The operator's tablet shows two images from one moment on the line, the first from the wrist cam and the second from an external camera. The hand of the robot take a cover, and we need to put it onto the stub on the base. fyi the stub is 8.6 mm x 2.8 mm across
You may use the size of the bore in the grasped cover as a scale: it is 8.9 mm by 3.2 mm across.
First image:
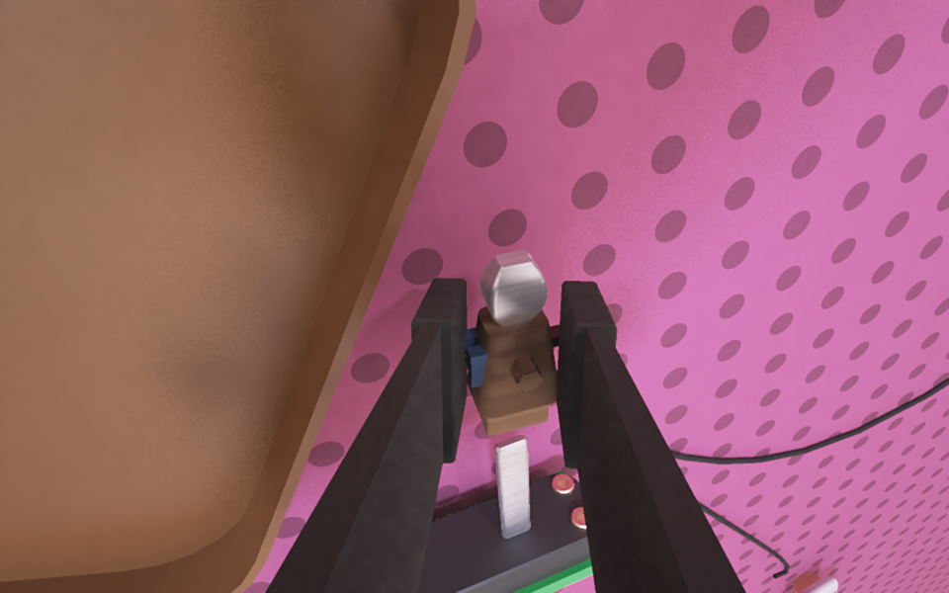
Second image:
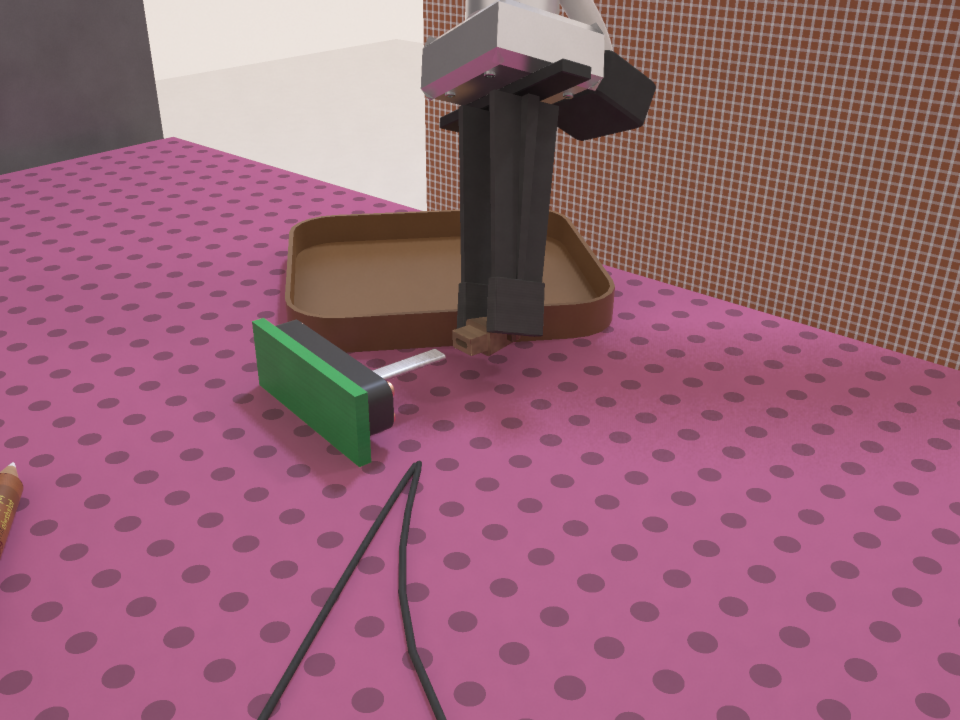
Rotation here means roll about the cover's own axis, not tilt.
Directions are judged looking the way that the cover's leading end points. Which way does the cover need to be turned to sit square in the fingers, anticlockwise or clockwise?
clockwise
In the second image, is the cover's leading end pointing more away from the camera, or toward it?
toward
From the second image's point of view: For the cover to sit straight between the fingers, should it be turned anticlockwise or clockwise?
anticlockwise
